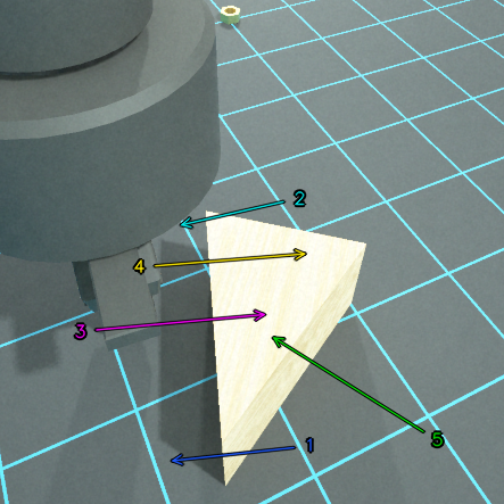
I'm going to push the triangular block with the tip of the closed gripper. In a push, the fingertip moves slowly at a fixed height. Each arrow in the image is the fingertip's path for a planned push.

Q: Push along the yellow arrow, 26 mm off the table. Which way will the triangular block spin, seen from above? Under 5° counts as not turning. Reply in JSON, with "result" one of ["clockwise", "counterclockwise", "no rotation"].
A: {"result": "clockwise"}
